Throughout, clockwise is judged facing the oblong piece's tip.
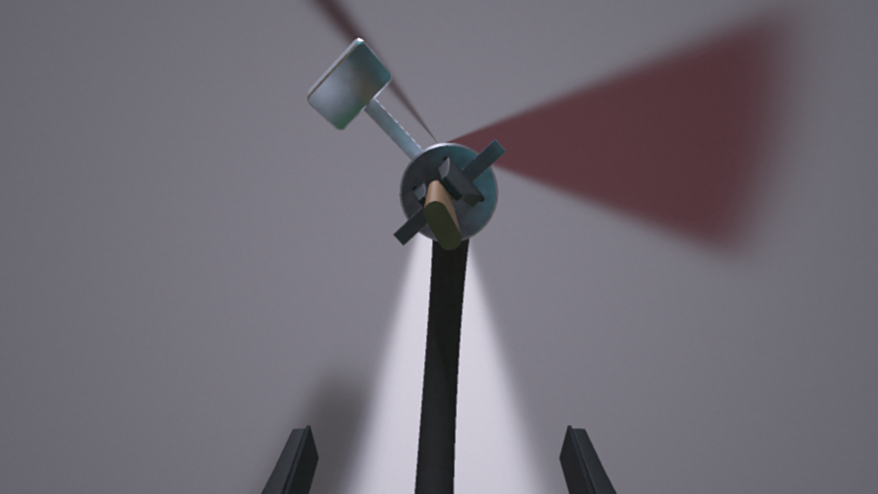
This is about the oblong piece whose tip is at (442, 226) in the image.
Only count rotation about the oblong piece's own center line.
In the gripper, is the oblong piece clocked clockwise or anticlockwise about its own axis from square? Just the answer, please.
clockwise
